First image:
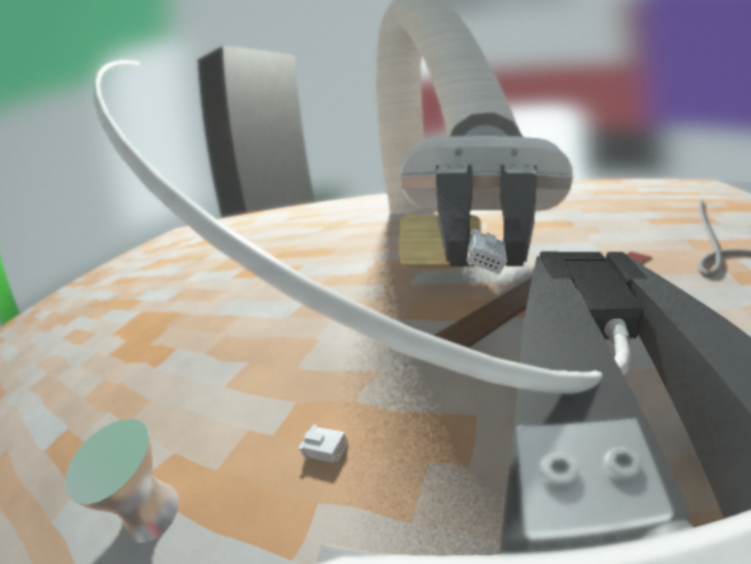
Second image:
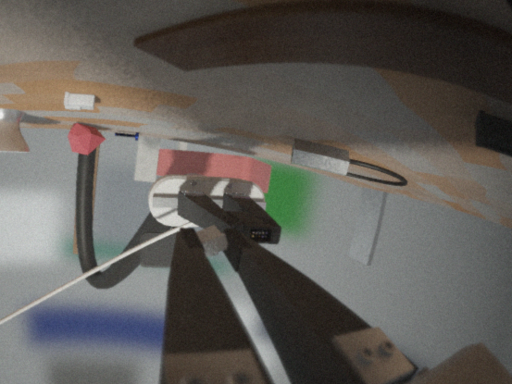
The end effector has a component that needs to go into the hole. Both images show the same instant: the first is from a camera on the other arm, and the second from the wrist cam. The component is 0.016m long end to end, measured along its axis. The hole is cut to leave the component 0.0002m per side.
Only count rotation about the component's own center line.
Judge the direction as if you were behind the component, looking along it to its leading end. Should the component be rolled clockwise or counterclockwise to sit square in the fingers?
clockwise
